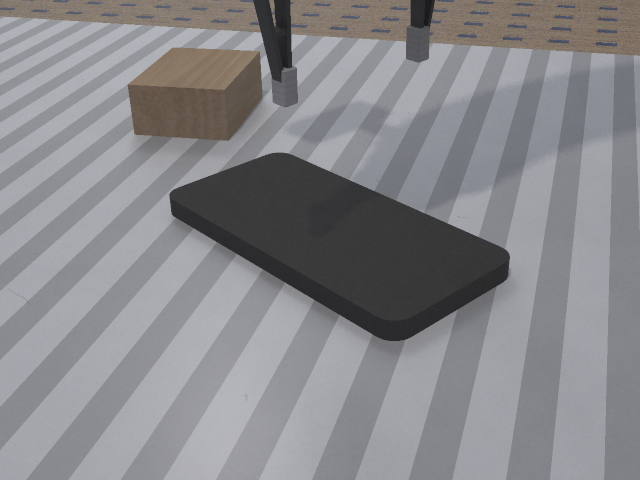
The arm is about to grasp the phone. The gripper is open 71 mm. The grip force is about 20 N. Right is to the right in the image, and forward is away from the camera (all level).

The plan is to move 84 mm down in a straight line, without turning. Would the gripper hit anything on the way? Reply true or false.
true
